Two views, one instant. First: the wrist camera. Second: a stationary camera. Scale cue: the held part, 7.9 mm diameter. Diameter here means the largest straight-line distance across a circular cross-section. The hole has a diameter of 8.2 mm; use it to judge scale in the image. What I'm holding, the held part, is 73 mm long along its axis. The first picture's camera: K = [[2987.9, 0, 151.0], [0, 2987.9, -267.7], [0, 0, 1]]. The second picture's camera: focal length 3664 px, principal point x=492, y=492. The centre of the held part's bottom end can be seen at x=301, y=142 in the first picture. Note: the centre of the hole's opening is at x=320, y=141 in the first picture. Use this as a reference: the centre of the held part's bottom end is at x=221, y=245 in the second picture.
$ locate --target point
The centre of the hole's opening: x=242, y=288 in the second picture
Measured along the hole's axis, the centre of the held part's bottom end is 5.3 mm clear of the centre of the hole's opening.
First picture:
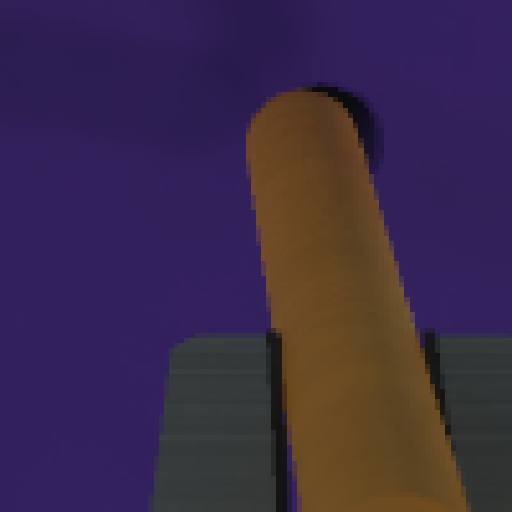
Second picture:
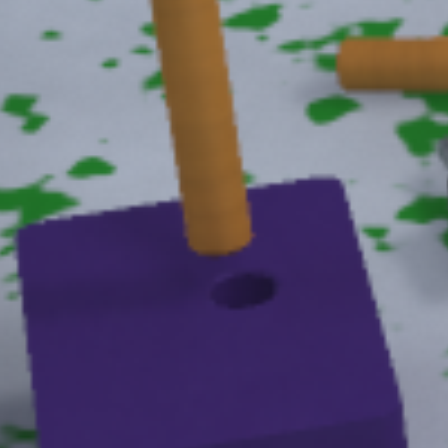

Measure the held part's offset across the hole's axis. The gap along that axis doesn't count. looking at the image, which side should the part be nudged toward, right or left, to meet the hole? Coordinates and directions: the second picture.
right

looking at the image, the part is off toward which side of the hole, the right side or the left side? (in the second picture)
the left side

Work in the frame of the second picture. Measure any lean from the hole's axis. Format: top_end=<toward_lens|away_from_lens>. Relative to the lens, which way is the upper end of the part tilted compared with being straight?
top_end=away_from_lens

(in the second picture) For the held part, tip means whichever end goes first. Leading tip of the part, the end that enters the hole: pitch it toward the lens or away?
Away

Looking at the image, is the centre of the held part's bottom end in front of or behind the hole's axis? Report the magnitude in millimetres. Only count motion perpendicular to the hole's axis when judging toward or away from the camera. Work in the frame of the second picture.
behind, 2 mm
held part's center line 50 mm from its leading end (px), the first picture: x=358, y=398
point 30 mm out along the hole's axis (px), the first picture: x=347, y=323
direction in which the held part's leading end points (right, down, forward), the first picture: [-0.01, -0.14, 0.99]
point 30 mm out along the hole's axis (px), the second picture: x=210, y=72
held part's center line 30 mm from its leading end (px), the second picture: x=186, y=16
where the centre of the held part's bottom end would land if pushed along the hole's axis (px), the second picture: x=226, y=282
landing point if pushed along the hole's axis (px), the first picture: x=297, y=114
